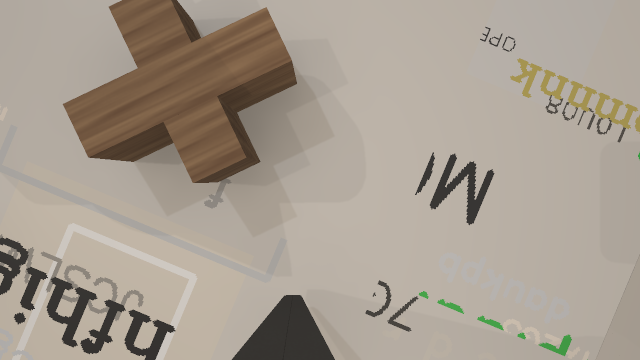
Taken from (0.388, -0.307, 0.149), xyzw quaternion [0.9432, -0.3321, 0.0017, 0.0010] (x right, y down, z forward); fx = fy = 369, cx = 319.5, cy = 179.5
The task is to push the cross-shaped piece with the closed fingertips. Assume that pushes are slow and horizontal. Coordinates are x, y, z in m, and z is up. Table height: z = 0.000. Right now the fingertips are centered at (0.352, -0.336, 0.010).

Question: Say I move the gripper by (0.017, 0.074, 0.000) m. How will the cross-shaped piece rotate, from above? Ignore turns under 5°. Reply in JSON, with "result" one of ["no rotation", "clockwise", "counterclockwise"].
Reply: {"result": "no rotation"}

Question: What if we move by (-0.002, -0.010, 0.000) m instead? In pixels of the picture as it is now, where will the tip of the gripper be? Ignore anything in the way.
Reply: (305, 321)
